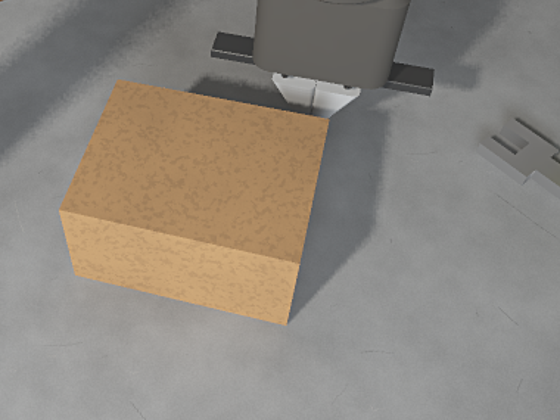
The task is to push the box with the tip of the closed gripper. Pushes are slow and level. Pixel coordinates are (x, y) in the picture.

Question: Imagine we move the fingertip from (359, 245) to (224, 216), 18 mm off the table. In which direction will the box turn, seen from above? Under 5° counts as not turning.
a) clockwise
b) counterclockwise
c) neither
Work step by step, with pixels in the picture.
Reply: In the picture, it goes mostly left.
The center of mass is at (199, 198). Projected to the push's height, it's at (199, 212).
The push's line passes through the center of mass.
Pushing left, through the center of mass, slides it with almost no turn.
Answer: c
